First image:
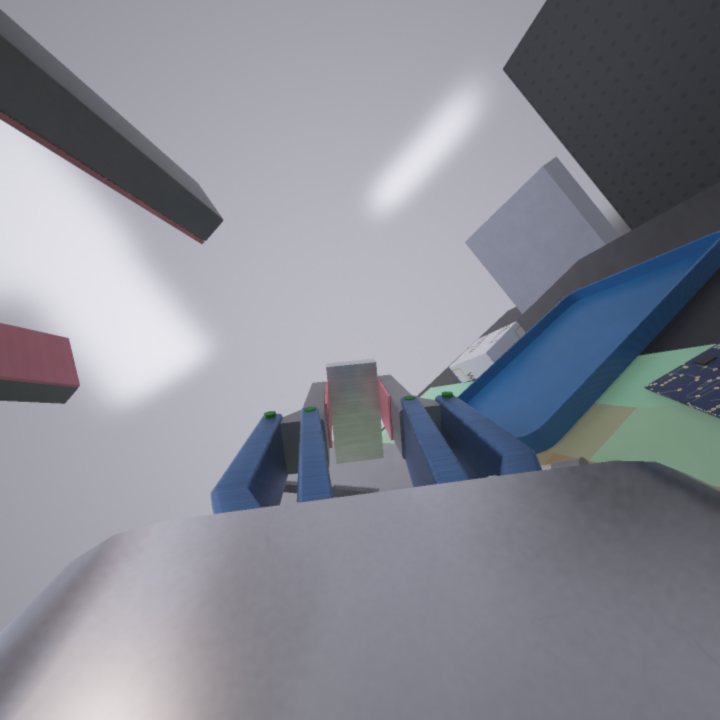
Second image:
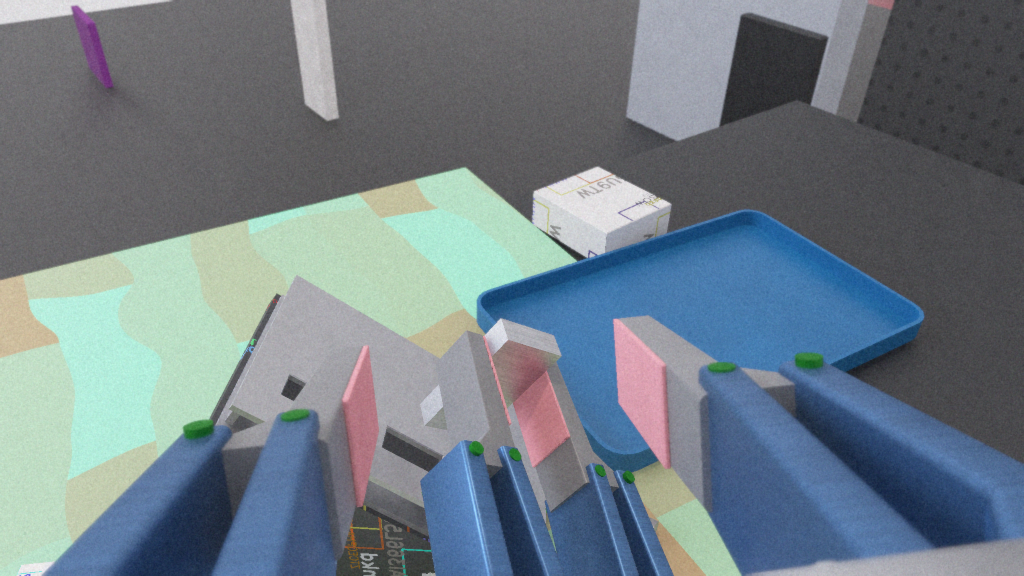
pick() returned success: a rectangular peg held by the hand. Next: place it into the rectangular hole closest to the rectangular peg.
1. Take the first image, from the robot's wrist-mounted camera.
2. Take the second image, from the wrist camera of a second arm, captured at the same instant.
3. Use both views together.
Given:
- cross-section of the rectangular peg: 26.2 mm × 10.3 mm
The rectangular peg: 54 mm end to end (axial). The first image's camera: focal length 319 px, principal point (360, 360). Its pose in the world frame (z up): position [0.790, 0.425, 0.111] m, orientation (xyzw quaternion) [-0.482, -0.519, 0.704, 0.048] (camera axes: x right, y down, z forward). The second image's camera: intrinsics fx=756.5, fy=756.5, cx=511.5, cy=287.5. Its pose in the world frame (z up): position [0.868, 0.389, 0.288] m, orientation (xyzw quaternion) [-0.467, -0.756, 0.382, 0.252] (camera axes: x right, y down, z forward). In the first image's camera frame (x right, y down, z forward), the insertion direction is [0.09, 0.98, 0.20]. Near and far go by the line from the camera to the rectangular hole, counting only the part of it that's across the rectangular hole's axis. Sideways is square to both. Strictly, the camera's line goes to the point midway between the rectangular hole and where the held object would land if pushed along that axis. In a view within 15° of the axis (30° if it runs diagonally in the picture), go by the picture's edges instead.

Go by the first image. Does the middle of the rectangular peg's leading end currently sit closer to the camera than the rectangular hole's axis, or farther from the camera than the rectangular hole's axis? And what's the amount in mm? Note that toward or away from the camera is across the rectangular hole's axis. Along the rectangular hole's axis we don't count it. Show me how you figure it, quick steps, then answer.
The first image: leading end at (359, 456), rectangular hole at (353, 492)
The second image: leading end at (449, 420), rectangular hole at (413, 451)
Let g be the gap along the axis, d the offset away from the first image's camera, and s the offset to the right in the first image
s ≈ 5.3 mm
In the first image it looks 18.0 mm out along the axis: 0.83 g + 0.56 d - 0.01 s = 18.0
In the second image it looks 1.1 mm across the axis (down is positive): -0.7 d + 0.71 s = 1.1
Solving: g = 19.2 mm, d = 3.8 mm
Answer: 3.8 mm farther
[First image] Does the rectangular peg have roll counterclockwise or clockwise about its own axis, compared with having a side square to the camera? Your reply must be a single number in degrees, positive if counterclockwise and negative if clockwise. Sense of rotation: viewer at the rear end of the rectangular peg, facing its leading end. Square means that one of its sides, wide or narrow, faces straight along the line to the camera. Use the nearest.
3
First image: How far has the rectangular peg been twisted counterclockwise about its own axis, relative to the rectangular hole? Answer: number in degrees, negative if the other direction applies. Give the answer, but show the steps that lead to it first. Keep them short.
Across its leading end, its midline runs from (336, 459) to (382, 453)
Matched to the rectangular hole, that would run from (337, 455) to (382, 457)
So it's rolled about 21° counterclockwise
Answer: 21
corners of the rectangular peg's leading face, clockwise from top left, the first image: (336, 455), (380, 449), (383, 458), (336, 464)
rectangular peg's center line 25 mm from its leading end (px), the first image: (355, 414)
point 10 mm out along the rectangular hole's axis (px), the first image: (351, 476)
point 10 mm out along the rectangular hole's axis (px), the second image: (427, 438)
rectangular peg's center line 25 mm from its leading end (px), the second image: (485, 383)
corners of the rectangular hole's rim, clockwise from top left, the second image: (387, 426), (442, 456), (439, 476), (382, 447)
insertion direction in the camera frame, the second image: [-0.60, 0.63, 0.49]
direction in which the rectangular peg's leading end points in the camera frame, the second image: [-0.60, 0.65, 0.47]
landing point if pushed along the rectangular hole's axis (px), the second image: (423, 446)
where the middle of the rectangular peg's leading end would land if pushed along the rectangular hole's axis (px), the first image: (362, 487)
